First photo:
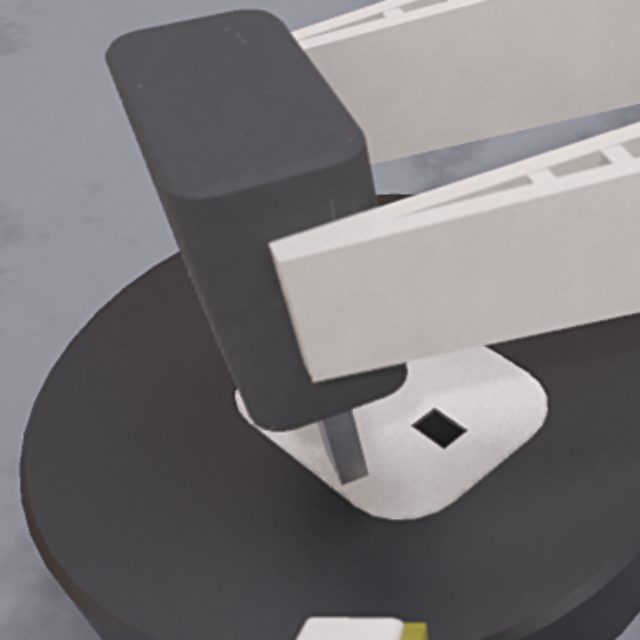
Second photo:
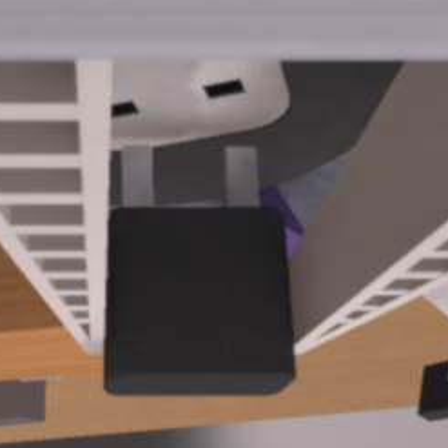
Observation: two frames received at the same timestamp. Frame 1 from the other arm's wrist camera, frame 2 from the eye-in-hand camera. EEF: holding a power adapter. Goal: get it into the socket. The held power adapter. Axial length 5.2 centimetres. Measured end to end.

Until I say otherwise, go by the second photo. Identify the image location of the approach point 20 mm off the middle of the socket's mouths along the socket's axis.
(173, 190)
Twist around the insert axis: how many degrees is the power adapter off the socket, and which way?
21°, clockwise
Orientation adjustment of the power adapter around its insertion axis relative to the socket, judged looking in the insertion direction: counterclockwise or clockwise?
counterclockwise
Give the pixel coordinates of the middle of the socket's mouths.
(170, 99)
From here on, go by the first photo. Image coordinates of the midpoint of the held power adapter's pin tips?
(323, 417)
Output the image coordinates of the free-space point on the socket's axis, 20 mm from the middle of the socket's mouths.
(370, 296)
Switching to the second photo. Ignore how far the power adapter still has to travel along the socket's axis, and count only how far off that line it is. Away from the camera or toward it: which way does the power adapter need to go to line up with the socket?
toward
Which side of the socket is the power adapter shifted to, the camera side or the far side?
The far side, 12.0 mm.
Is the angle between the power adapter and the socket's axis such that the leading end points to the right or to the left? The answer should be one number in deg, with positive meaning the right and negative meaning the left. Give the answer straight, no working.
0
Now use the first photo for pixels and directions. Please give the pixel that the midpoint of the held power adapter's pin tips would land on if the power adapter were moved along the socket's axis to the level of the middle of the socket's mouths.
(329, 439)
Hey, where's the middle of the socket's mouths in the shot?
(390, 394)
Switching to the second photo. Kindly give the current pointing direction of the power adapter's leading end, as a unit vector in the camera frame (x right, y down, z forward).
[0.00, -0.96, 0.29]
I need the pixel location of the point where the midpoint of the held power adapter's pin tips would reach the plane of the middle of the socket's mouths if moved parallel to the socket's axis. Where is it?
(187, 128)
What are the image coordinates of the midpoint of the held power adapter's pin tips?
(187, 149)
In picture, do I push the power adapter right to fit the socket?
No
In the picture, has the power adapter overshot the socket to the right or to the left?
It has overshot to the right.
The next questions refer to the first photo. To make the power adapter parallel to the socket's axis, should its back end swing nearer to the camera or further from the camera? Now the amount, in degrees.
0°
